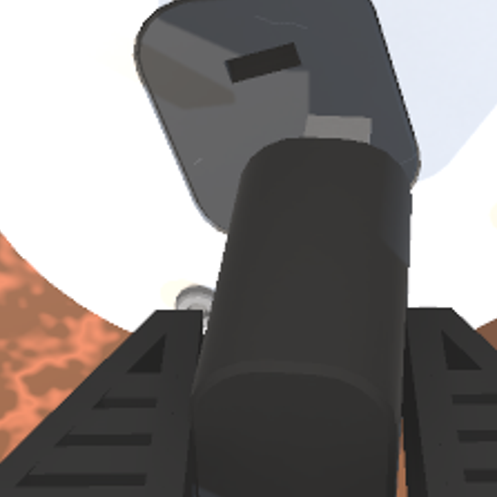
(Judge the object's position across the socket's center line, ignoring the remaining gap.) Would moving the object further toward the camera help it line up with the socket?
Yes

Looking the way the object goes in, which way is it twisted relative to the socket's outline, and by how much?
Clockwise, 16°

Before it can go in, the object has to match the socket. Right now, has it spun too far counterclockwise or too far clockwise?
clockwise

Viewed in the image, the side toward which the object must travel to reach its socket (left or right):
Left

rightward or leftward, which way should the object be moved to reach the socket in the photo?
leftward

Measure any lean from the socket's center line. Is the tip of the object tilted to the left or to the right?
The tip is tilted to the right.

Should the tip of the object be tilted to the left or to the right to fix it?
The tip should be tilted to the left.
